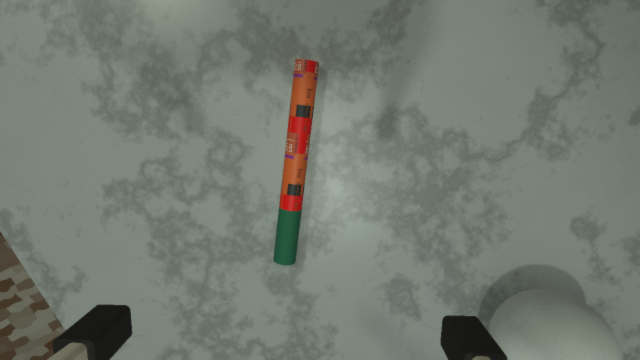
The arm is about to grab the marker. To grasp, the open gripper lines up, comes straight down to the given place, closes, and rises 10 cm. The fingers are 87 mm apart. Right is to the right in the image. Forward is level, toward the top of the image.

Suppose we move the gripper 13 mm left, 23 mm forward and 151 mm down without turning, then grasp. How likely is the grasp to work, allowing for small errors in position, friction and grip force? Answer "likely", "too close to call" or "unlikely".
likely

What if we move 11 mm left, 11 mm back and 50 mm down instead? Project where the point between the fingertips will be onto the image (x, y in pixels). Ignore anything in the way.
(272, 280)
